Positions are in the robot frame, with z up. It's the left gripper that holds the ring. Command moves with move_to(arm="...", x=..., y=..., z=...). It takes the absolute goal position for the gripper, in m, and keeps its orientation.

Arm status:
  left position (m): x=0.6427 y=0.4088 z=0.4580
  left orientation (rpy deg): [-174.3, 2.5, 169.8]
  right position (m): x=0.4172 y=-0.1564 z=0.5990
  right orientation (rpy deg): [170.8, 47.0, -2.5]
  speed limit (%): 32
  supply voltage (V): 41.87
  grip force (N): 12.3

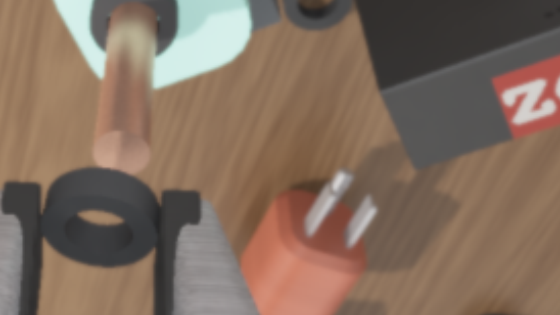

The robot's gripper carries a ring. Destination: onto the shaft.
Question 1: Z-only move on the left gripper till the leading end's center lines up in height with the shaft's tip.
move_to(arm="left", x=0.6427, y=0.4088, z=0.4457)
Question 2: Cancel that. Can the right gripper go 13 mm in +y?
move_to(arm="right", x=0.4172, y=-0.1434, z=0.5990)
